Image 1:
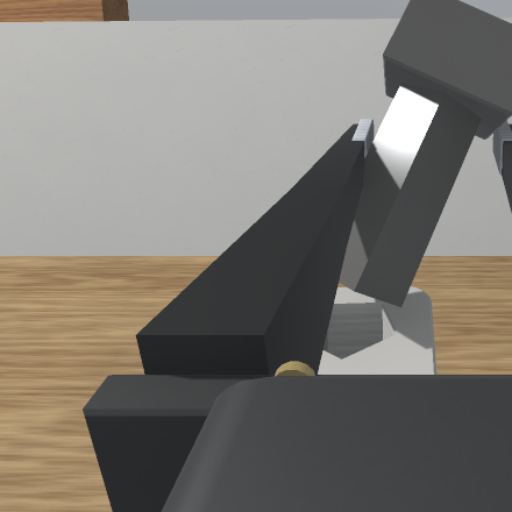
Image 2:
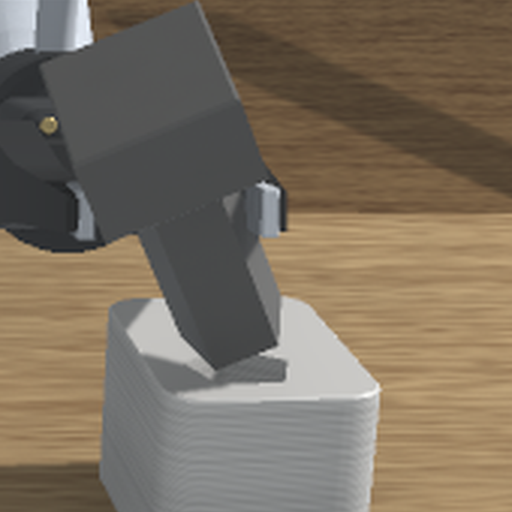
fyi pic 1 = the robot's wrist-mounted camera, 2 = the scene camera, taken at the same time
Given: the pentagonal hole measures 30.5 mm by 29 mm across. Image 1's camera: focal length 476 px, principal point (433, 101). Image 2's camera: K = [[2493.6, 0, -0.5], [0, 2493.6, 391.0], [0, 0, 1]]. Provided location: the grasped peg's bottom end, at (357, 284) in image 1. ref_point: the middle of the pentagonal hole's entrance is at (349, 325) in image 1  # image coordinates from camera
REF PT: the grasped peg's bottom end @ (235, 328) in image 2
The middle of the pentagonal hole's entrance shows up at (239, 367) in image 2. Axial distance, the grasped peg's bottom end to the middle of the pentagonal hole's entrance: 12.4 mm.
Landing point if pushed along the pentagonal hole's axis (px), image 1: (359, 321)
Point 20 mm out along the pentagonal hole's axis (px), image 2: (244, 299)
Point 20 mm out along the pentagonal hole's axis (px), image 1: (347, 265)
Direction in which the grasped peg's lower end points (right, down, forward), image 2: [0.33, 0.65, 0.69]

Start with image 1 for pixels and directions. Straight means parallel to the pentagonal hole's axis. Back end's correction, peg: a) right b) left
b
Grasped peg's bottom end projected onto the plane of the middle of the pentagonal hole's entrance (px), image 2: (232, 370)

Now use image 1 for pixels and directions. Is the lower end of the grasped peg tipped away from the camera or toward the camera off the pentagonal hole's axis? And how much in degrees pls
Toward, 19°

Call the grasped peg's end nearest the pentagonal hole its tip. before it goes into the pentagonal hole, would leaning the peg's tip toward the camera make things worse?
yes
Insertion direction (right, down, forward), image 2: [-0.04, 0.94, 0.35]

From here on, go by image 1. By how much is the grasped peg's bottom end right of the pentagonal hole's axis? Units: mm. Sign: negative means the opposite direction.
3.0

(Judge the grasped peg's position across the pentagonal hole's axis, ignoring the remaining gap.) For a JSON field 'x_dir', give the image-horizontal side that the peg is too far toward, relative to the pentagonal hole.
right
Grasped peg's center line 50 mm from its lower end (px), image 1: (422, 142)

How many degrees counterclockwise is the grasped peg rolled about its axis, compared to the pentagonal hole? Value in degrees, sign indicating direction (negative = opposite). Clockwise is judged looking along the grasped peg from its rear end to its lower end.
-3
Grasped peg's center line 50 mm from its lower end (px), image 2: (184, 201)

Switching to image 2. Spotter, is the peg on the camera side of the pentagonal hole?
Yes

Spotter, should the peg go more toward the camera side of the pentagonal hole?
No
